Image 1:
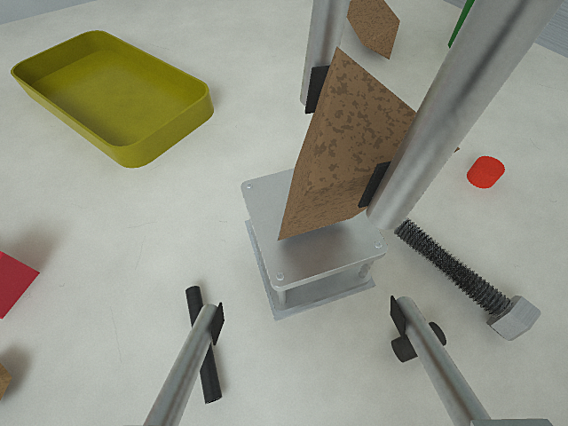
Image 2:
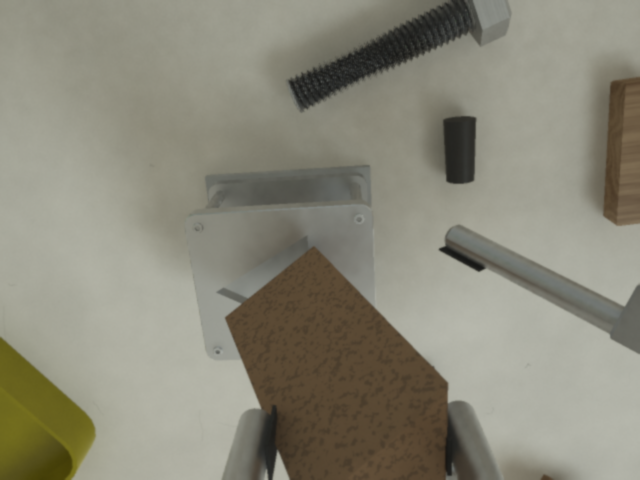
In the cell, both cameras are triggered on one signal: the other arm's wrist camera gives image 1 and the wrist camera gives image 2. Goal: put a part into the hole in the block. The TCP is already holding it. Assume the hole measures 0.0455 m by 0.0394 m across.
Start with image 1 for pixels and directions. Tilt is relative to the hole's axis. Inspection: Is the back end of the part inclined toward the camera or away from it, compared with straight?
The back end is inclined 20° toward the camera.
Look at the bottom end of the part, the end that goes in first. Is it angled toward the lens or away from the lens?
away
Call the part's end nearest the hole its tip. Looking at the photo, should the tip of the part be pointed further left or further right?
It should be pointed further right.
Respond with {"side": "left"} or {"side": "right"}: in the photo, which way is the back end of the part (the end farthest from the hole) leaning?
{"side": "right"}
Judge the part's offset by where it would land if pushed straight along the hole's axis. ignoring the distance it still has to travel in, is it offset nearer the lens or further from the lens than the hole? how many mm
nearer the lens, 3.9 mm
